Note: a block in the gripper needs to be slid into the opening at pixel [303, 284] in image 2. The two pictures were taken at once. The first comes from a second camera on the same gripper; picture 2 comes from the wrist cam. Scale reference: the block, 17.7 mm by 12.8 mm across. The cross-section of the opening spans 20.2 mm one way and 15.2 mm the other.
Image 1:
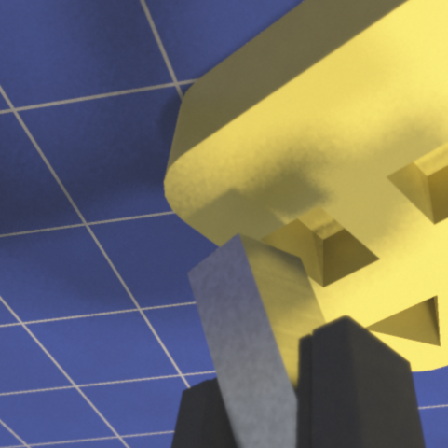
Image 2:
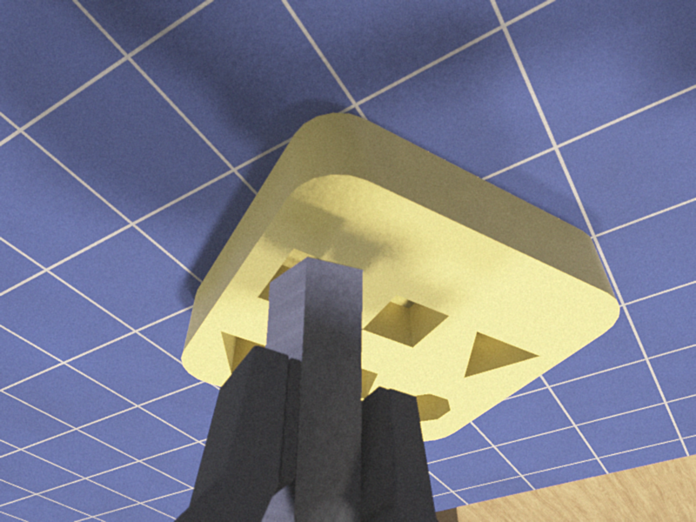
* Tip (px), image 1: [245, 263]
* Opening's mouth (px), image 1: [321, 249]
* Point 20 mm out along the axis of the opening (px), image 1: [321, 331]
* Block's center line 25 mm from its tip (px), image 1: [287, 387]
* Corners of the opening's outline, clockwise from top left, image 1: [260, 239], [319, 205], [380, 259], [323, 287]
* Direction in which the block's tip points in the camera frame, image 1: [-0.34, -0.78, 0.53]
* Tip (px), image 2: [315, 275]
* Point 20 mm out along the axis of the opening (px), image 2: [298, 353]
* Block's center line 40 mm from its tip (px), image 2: [306, 477]
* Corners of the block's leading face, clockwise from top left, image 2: [270, 281], [306, 255], [363, 268], [321, 291]
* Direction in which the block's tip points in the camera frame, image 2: [0.02, -0.93, 0.37]
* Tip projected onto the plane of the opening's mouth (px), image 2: [316, 236]
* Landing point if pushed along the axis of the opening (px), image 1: [249, 217]
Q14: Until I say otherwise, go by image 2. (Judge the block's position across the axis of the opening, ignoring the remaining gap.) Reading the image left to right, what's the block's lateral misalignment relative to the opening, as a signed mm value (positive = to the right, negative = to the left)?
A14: +2.6 mm
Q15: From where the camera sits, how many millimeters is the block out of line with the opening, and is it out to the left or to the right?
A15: 2.6 mm, to the right
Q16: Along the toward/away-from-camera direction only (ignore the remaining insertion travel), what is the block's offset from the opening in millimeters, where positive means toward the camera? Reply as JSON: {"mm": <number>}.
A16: {"mm": 16.6}
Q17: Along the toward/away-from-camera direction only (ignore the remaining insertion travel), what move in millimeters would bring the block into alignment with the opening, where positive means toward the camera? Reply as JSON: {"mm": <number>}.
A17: {"mm": -16.6}
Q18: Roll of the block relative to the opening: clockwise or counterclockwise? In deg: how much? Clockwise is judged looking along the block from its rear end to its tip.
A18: 0°
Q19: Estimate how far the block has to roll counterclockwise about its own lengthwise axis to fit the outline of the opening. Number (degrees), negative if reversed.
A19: 0
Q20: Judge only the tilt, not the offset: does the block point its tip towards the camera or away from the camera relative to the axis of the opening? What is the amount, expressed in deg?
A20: Towards, 22°
